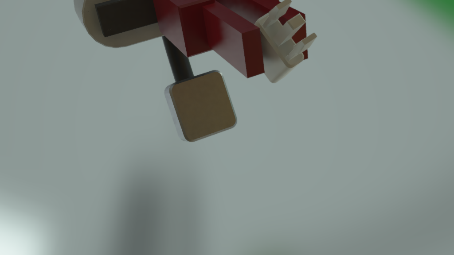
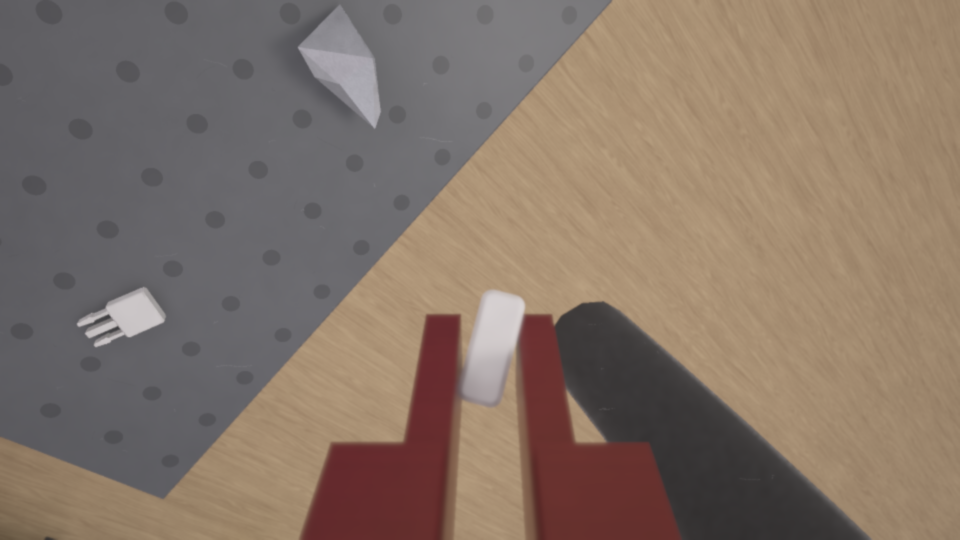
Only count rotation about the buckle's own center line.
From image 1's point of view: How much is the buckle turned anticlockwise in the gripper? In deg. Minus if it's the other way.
15
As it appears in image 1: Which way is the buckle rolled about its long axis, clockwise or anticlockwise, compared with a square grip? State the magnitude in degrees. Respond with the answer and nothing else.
Anticlockwise, 15°
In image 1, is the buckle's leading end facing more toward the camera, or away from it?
Toward
